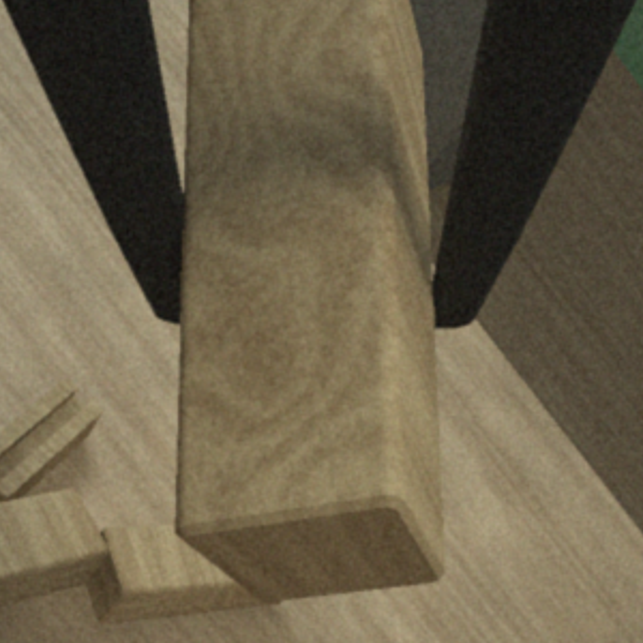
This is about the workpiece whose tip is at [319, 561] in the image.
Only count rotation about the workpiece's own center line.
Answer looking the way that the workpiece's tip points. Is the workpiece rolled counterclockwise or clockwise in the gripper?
Clockwise
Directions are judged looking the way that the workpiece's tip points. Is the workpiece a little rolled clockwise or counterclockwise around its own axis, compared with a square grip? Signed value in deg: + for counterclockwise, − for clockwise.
-19
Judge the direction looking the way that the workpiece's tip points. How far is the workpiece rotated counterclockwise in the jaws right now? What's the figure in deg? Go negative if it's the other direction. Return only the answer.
-19
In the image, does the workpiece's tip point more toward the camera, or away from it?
Toward
